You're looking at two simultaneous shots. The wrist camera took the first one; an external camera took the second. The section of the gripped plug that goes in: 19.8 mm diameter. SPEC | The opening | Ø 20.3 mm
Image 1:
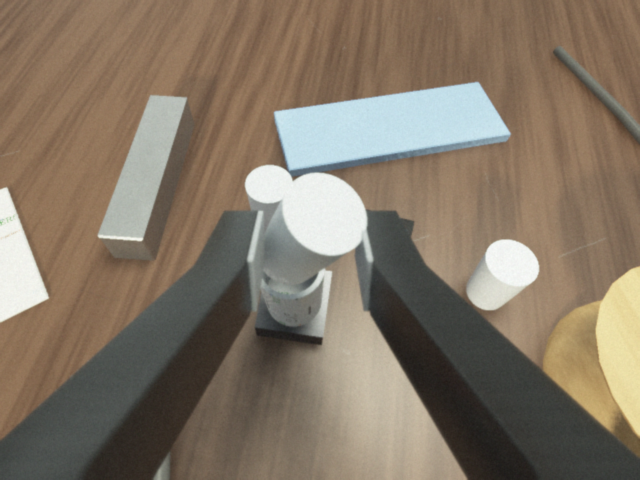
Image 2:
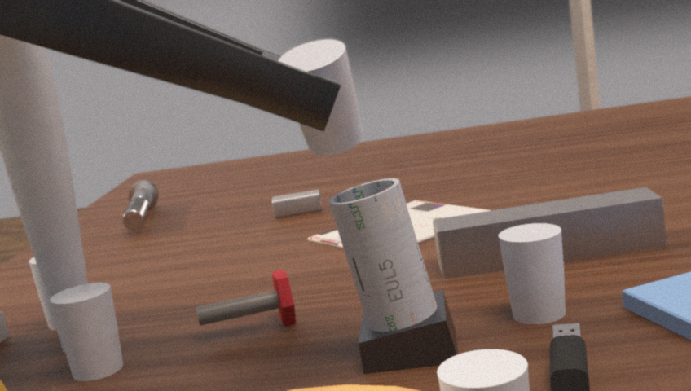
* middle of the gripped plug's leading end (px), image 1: [288, 255]
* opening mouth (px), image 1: [289, 264]
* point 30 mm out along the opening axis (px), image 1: [285, 228]
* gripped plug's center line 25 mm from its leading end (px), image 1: [318, 220]
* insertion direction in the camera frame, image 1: [0.00, 0.39, 0.92]
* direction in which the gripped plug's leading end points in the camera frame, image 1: [-0.34, 0.38, 0.86]
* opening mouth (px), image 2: [363, 191]
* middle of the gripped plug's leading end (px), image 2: [335, 140]
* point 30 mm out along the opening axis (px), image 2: [336, 101]
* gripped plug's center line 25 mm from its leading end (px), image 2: [315, 69]
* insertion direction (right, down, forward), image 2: [0.29, 0.93, 0.20]
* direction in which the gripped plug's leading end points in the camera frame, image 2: [0.24, 0.82, 0.52]
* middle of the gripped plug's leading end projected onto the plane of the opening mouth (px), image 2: [353, 194]
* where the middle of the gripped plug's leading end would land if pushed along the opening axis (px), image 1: [290, 275]

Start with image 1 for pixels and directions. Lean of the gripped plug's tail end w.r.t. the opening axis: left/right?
right

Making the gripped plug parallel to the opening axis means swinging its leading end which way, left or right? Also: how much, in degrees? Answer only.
right, 20 degrees

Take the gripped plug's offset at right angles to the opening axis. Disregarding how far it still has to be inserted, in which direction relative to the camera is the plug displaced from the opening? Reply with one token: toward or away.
toward
